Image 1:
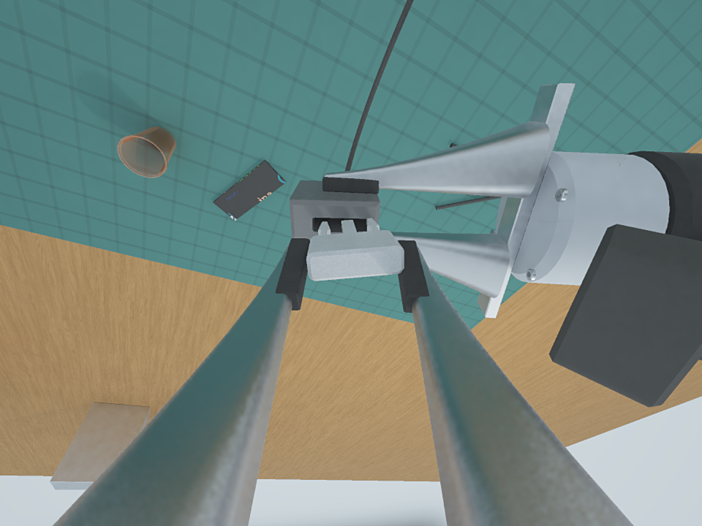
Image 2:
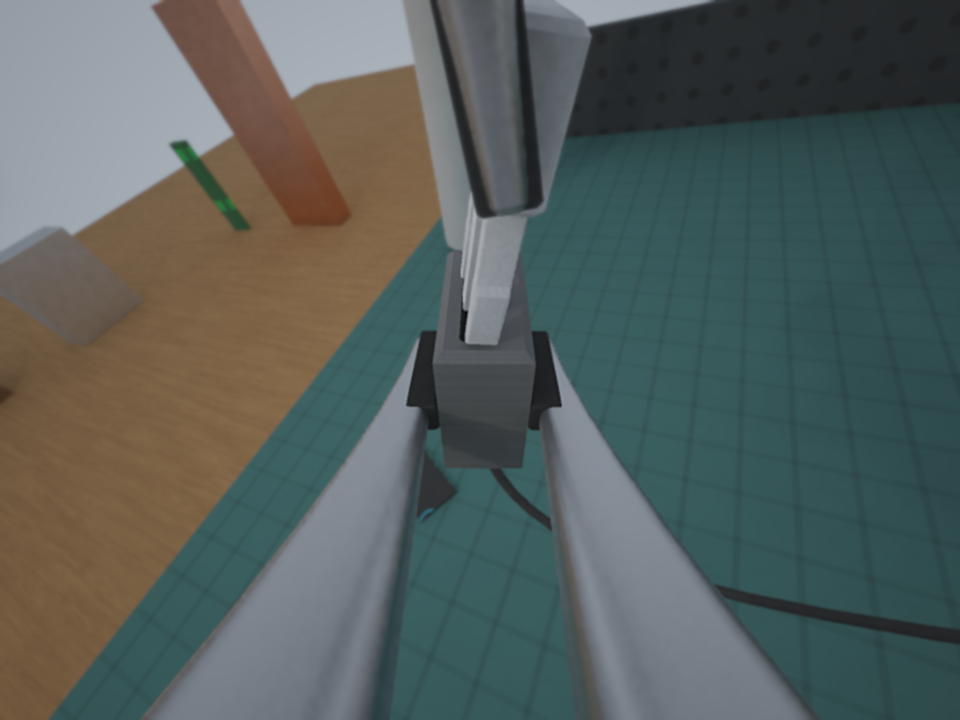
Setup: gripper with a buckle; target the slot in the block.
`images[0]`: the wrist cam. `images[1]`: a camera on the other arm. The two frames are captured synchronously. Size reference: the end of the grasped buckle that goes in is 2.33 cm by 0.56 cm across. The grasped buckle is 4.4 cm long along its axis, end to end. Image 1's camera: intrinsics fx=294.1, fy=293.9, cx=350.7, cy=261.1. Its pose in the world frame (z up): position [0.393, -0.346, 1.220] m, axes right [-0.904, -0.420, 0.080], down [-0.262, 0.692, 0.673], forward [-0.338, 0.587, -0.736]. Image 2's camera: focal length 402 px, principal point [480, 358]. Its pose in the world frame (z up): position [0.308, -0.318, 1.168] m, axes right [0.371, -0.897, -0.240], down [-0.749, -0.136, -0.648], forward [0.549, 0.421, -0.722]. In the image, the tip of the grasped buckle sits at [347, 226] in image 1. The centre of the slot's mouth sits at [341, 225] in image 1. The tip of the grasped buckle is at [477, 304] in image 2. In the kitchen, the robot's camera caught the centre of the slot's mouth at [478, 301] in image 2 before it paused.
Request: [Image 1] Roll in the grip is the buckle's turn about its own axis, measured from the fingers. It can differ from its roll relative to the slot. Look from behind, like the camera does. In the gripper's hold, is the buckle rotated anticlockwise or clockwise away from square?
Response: It's rotated anticlockwise by 4 degrees.
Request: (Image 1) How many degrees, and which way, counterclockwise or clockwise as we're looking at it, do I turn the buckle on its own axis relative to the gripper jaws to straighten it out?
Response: 4 degrees clockwise
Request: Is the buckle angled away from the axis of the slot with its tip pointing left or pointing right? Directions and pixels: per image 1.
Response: Left
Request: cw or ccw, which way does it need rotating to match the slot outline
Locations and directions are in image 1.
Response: cw
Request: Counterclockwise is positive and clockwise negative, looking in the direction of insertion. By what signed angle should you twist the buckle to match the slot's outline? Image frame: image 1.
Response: -5°
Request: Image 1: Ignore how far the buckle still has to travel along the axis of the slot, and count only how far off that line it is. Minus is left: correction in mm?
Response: -2.7 mm
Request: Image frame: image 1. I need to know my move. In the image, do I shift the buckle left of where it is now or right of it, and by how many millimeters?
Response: Left of it, 2.7 mm
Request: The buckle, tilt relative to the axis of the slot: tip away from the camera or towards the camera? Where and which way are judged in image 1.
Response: Away
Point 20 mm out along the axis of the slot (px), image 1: [340, 246]
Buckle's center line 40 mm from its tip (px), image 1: [355, 259]
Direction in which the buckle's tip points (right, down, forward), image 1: [-0.07, -0.35, 0.93]
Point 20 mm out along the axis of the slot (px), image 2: [477, 199]
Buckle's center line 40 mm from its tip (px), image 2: [522, 40]
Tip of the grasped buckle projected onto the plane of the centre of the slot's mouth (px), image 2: [477, 309]
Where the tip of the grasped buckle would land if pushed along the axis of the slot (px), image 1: [347, 225]
